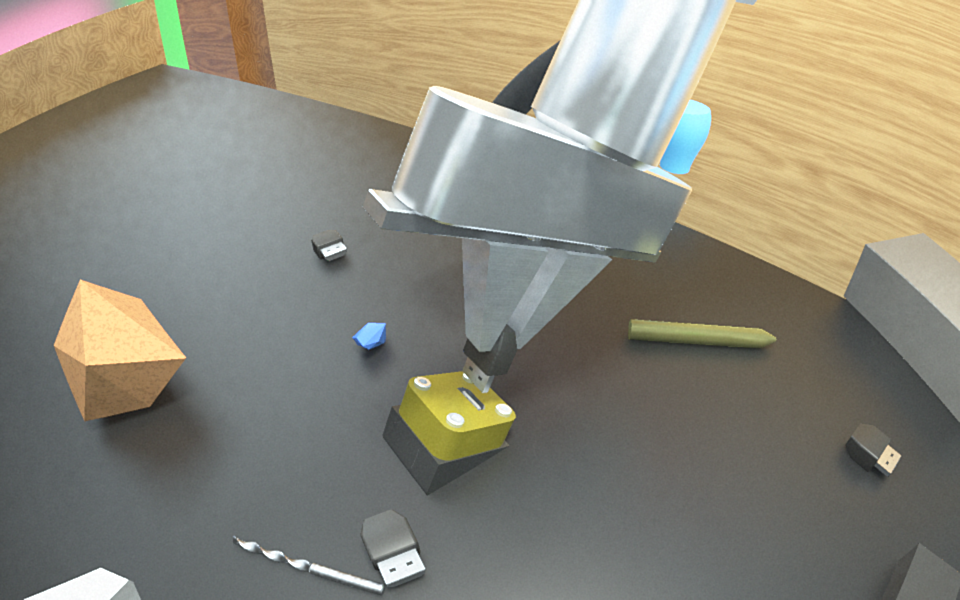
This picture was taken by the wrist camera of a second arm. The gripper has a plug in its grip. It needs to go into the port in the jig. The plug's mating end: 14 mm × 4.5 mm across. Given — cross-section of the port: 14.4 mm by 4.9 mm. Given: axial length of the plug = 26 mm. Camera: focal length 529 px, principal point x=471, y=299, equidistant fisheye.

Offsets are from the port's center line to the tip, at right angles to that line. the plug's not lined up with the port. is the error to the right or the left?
to the left
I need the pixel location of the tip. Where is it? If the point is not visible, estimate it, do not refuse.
x=476, y=381
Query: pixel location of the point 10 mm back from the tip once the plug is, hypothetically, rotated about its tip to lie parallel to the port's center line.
x=485, y=360
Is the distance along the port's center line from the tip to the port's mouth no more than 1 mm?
No
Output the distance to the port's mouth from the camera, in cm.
20.8 cm
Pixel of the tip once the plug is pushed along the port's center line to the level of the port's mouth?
x=470, y=396
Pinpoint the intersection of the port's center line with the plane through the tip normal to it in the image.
x=478, y=383
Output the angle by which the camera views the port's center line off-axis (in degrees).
58°
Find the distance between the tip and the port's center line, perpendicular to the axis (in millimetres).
1.4 mm
